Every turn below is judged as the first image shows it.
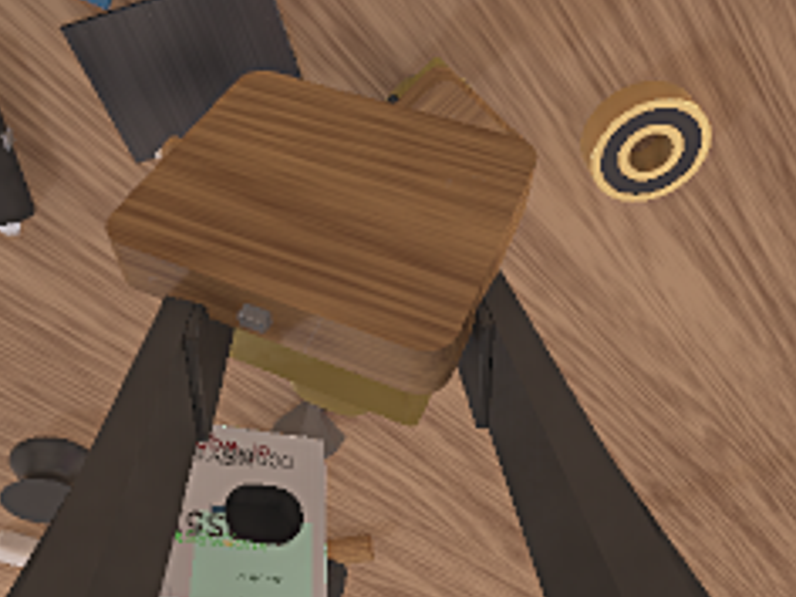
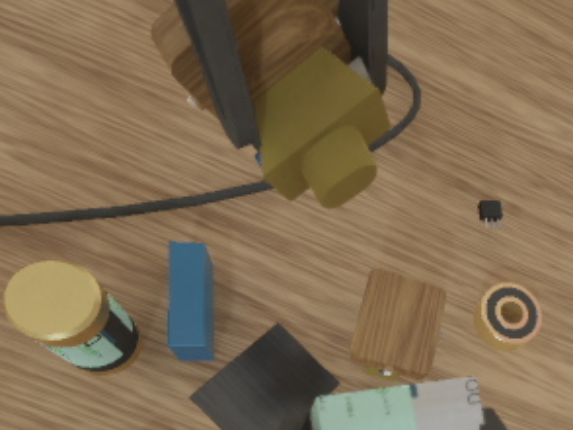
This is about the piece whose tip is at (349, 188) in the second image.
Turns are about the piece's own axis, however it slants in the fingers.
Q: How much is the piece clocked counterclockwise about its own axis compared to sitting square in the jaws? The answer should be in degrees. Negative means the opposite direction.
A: -27.2

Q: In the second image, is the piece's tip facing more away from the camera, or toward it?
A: toward

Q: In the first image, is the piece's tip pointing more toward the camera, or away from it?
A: away
